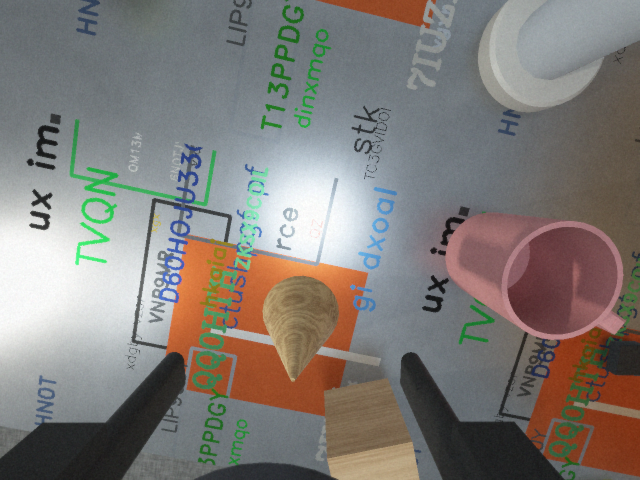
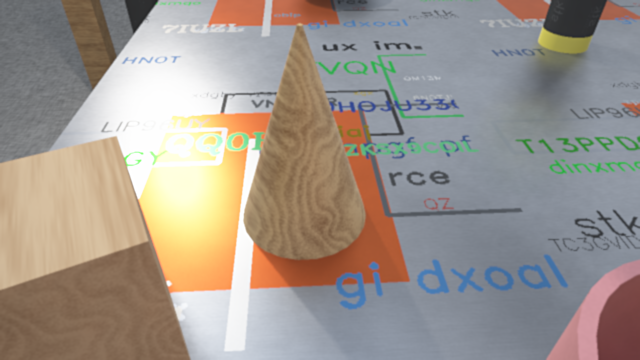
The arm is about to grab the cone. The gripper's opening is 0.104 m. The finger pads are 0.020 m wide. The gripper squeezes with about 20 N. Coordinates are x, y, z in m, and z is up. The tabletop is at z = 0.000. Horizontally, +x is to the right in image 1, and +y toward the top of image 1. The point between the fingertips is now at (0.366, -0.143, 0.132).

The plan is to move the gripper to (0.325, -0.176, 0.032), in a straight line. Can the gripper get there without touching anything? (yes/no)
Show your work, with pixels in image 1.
Path of the gripper's tip: (293, 370) to (250, 341)
Height above the table: 0.132 m to 0.032 m
After 0.097 m, a finger hits the cone at (323, 337).
Answer: no

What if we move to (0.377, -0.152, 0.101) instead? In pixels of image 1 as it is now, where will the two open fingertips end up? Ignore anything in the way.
(225, 355) and (403, 355)

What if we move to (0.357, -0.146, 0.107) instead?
(186, 350) and (371, 351)

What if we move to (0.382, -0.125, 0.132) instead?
(216, 334) and (433, 334)

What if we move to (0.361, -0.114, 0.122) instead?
(179, 306) and (386, 306)

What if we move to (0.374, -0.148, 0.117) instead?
(211, 363) and (406, 363)

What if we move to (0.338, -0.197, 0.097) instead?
(166, 422) and (335, 422)

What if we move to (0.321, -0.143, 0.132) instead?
(90, 371) and (307, 371)
